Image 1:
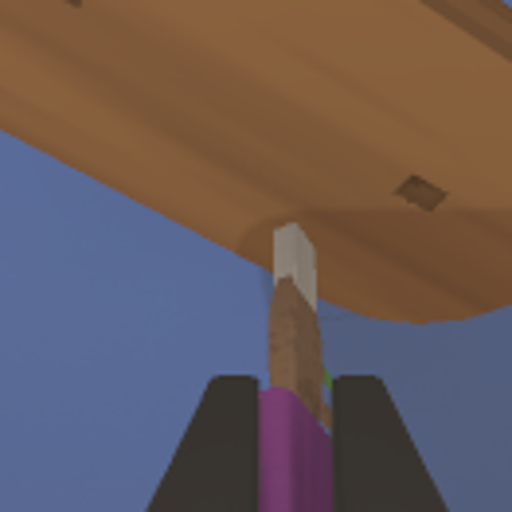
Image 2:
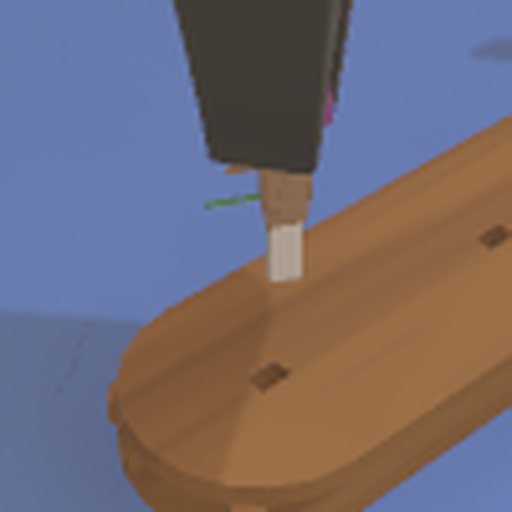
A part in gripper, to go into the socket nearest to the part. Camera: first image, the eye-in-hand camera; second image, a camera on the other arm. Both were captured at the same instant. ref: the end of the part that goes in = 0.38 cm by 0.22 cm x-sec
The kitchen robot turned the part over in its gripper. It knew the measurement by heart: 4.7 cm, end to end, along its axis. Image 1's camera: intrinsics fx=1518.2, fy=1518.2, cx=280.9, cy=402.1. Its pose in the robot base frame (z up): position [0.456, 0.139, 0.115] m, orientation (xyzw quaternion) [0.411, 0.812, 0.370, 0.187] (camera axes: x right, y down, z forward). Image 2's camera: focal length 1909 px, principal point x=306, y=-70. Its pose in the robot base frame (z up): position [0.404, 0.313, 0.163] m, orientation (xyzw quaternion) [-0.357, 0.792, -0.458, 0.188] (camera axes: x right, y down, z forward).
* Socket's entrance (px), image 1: x=421, y=194
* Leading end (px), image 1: x=294, y=239
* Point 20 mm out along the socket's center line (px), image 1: x=436, y=355
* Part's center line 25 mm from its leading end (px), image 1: x=296, y=455
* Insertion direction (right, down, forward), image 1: [0.00, -0.75, 0.66]
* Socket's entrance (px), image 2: x=268, y=375
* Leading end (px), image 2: x=283, y=274
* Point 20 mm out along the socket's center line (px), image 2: x=272, y=238
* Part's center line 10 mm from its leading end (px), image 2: x=285, y=207
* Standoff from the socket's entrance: 5.0 mm
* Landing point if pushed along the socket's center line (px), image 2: x=282, y=306
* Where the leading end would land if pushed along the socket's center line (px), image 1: x=294, y=202
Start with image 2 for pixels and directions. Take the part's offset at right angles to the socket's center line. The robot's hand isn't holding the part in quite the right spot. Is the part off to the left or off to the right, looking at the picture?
It's off to the right.
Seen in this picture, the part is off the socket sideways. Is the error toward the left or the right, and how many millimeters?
Toward the right, 1.4 mm
